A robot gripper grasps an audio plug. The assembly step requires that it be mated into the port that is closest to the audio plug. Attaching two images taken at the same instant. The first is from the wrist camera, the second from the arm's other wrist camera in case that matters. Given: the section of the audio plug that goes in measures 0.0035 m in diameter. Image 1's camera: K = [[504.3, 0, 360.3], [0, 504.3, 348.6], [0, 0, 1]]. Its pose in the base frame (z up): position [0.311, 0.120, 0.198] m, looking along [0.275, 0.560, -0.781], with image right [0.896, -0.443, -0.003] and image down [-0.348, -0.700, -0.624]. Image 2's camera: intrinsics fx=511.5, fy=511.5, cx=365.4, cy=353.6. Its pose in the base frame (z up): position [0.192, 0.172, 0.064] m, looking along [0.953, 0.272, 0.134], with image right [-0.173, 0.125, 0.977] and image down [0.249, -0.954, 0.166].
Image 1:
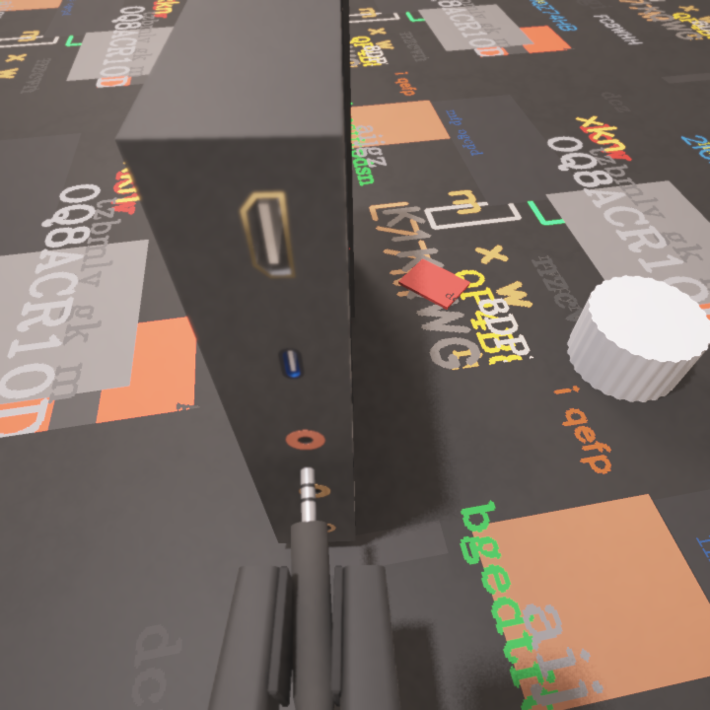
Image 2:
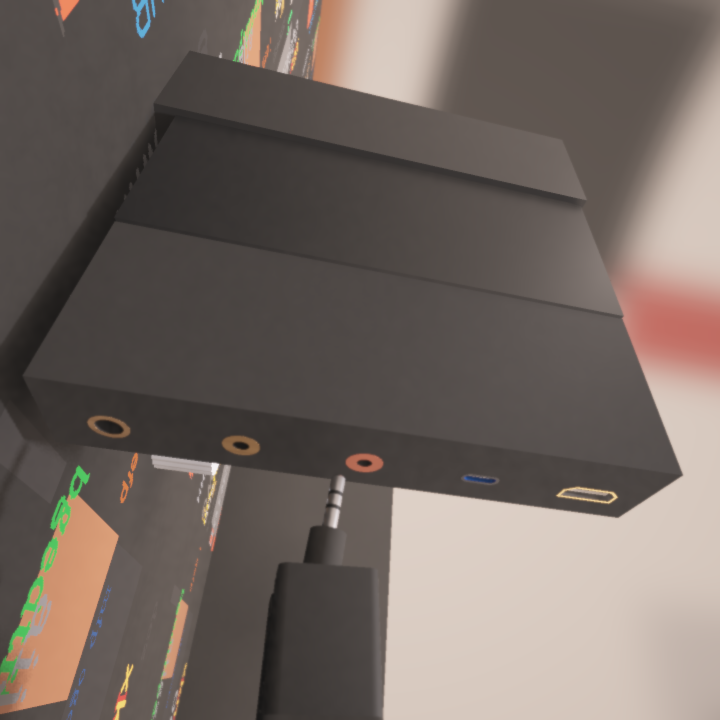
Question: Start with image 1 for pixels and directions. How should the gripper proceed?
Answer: Tilt the audio plug's back end 4° to the left and 5° toward the viewer, pivoting on its tip. Shift the audio plug 1 mm to the left and 6 mm toward the viewer. Then guide it straight in.

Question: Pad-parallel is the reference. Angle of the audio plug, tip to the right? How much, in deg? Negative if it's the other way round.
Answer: -5
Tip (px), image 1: (307, 468)
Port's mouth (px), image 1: (305, 440)
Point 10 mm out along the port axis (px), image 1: (303, 478)
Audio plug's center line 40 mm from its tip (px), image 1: (313, 653)
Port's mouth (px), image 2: (364, 463)
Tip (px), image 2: (338, 476)
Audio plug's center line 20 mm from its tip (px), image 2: (323, 558)
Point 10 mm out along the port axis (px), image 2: (362, 499)
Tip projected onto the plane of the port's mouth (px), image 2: (340, 459)
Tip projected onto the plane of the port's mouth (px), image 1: (308, 452)

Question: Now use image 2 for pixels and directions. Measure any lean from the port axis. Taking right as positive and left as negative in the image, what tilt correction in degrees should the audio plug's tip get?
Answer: -6°

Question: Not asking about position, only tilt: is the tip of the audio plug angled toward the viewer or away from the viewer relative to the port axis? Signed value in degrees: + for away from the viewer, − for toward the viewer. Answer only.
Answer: -2
